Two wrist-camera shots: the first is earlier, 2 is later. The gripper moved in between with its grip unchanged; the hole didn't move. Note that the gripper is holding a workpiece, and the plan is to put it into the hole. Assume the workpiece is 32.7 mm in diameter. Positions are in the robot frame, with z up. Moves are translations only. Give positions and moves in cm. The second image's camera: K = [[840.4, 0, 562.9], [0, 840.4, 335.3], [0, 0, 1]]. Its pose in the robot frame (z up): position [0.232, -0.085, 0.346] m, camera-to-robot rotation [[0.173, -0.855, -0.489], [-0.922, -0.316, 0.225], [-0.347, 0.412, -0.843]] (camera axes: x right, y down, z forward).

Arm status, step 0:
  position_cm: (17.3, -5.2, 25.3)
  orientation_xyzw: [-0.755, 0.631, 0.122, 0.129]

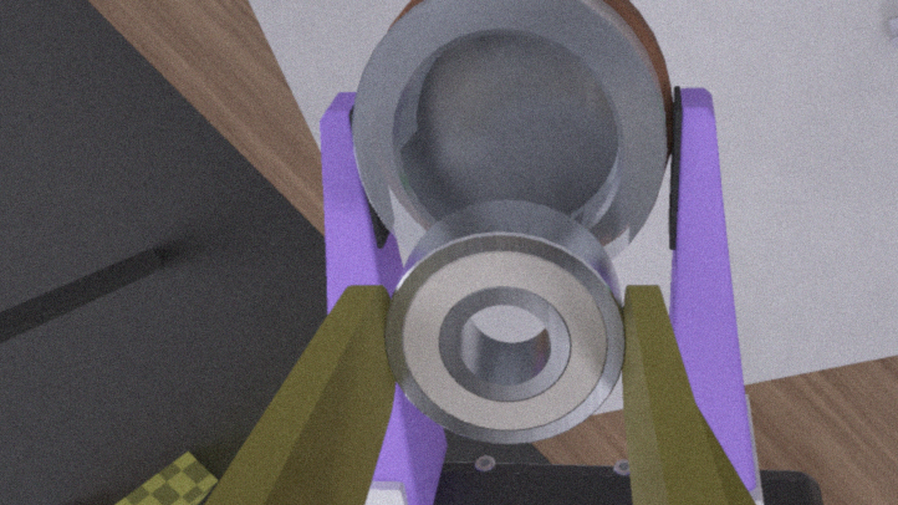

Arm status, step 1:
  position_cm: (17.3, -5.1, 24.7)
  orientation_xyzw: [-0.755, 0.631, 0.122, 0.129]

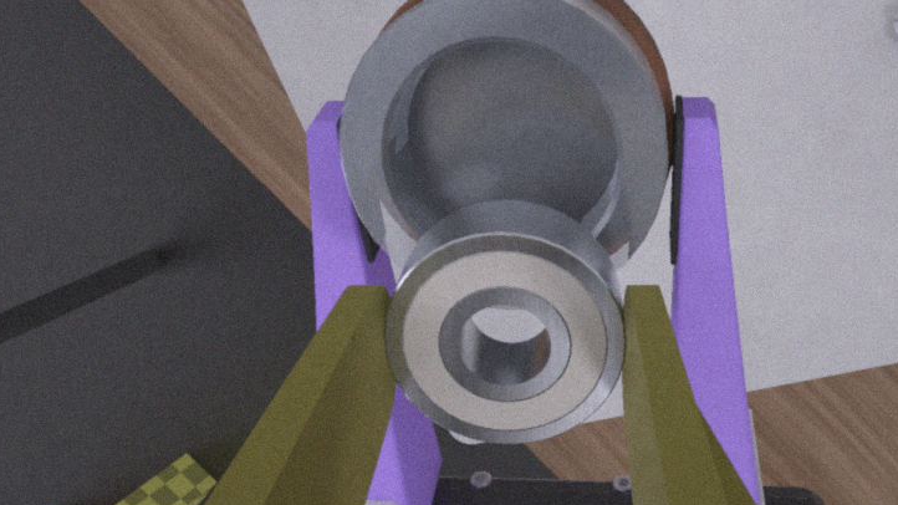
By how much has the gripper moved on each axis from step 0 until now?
(0.0, 0.1, -0.6)
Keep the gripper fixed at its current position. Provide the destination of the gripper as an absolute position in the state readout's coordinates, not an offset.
(17.3, -5.1, 24.7)
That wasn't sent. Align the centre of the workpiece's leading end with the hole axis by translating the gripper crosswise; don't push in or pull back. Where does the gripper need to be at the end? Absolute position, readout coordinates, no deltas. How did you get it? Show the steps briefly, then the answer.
Now at (17.3, -5.1, 24.7)
Move by (1.9, 0.5, 0.1)
x: 17.3 + 1.9 = 19.2
y: -5.1 + 0.5 = -4.6
z: 24.7 + 0.1 = 24.8
=> (19.2, -4.6, 24.8)
